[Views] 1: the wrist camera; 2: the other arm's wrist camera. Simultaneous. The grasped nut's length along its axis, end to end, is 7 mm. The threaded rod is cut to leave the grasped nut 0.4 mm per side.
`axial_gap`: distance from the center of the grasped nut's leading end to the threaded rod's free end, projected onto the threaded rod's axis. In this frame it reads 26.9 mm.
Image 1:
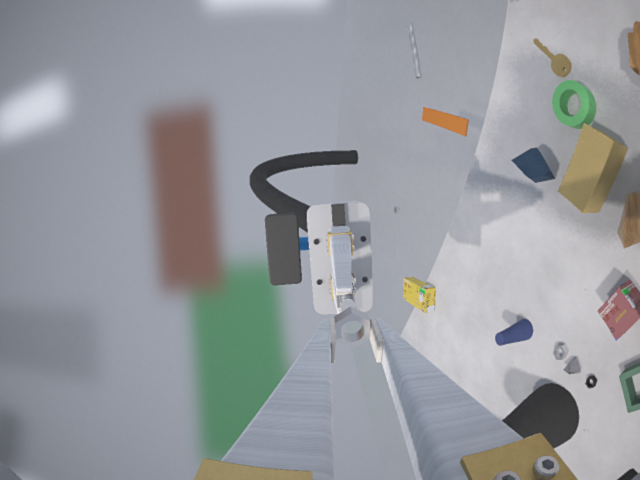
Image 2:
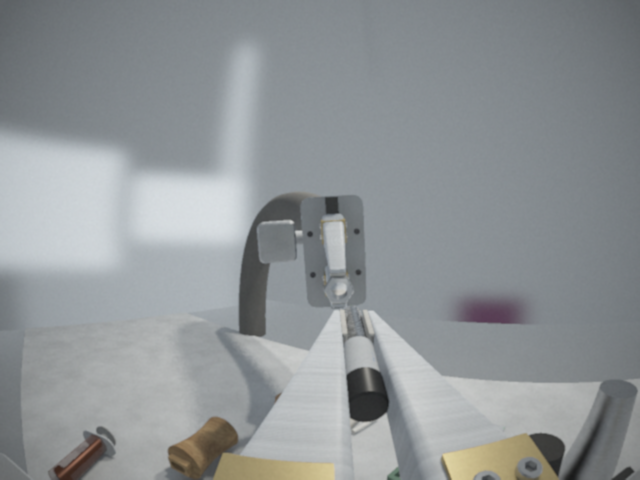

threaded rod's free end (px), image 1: [348, 306]
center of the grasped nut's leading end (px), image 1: [351, 323]
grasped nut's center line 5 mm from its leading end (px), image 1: [352, 329]
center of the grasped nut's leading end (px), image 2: [339, 291]
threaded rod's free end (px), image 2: [351, 314]
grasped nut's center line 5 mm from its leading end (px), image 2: [338, 287]
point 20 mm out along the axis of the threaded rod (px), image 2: [348, 296]
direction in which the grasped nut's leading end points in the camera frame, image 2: [-0.03, 0.15, -0.99]
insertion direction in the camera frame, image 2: [-0.03, 0.18, -0.98]
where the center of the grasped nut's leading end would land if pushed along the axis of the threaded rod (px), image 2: [341, 314]
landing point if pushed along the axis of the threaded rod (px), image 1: [348, 299]
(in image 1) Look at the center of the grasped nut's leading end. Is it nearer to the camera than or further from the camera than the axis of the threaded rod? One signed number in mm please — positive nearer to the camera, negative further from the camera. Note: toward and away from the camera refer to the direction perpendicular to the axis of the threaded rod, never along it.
3.8
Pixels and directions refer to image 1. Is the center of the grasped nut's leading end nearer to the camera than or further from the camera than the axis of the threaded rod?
nearer
